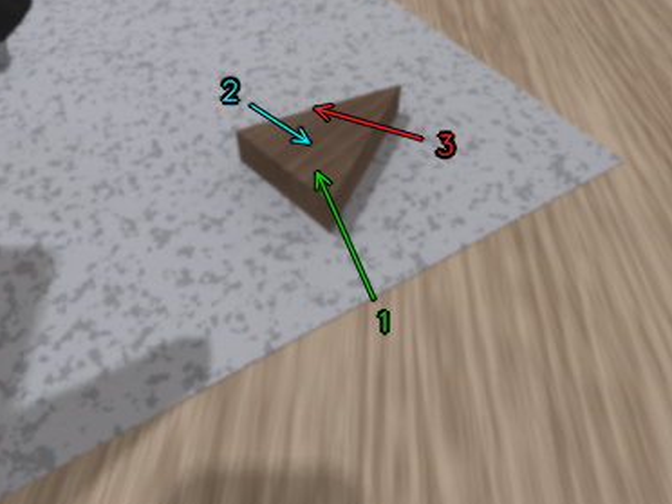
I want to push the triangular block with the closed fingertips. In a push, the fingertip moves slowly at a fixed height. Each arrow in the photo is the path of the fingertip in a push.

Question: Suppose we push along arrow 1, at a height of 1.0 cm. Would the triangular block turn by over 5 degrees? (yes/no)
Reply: yes
